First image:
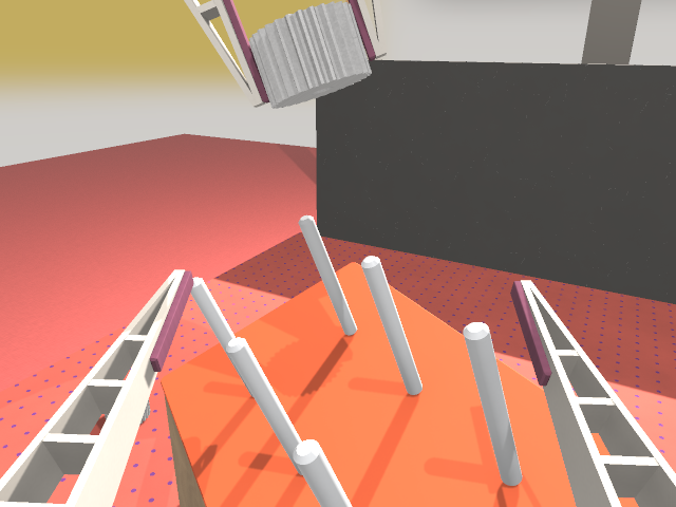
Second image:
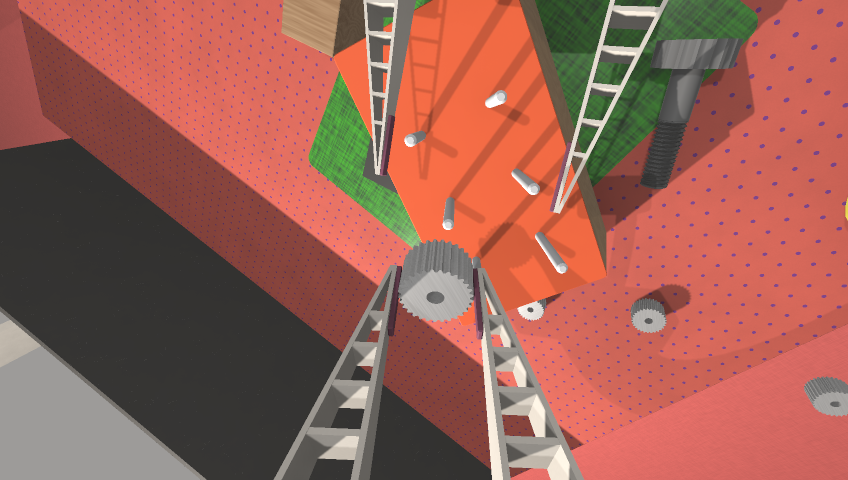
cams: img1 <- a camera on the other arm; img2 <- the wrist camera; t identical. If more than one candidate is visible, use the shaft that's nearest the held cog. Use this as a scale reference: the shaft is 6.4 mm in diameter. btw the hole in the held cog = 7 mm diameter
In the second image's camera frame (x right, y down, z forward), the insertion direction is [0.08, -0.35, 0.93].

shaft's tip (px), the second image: [448, 225]
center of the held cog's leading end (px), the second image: [438, 266]
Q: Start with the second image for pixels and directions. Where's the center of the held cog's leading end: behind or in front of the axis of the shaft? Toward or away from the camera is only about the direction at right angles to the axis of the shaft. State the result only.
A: behind
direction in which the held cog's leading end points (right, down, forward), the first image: [0.32, 0.93, 0.19]
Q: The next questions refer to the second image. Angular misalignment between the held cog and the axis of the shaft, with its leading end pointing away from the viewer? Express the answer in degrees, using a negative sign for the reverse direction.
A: -19
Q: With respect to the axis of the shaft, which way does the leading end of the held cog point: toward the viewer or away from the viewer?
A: toward
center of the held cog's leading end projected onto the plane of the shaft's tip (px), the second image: [442, 228]
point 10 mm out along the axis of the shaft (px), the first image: [360, 234]
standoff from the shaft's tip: 55.7 mm
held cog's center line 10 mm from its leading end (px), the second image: [436, 282]
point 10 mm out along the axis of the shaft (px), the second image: [447, 230]
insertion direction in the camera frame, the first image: [0.31, 0.81, 0.50]
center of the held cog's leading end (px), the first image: [321, 90]
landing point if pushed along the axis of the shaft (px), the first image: [376, 253]
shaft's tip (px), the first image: [369, 259]
